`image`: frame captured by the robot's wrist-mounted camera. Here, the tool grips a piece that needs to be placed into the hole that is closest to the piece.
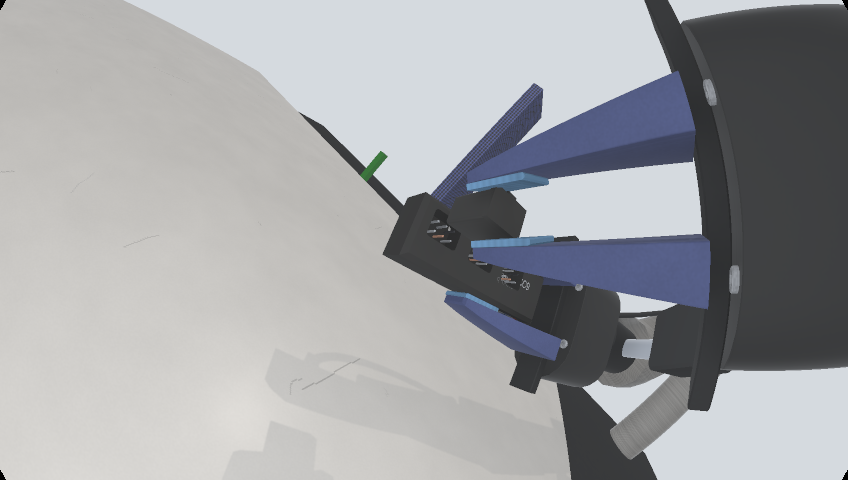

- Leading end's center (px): (464, 219)
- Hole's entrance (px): (445, 230)
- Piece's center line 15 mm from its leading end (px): (495, 214)
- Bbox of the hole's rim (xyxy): [426, 207, 463, 251]
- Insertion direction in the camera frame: [-0.55, 0.04, 0.84]
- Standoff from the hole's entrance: 10.7 mm
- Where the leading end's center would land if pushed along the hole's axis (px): (446, 221)
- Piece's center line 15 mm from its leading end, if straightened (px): (495, 215)
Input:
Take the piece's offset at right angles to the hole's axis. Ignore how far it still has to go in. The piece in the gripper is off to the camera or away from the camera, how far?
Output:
Away from the camera, 0.8 mm.
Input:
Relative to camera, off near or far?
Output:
Far
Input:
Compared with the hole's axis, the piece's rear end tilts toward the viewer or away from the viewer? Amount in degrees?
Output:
0°
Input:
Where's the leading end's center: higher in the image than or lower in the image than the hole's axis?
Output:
Higher
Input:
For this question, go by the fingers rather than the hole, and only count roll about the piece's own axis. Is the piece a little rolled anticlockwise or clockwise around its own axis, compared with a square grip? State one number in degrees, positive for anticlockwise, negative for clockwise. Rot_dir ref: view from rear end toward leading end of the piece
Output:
-32
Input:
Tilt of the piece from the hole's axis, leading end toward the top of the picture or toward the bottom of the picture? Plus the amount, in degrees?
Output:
1° down
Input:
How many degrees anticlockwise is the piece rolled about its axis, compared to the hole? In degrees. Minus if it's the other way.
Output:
-1
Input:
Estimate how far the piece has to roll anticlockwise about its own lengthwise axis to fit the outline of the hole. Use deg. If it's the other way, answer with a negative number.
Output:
+1
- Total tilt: 1°
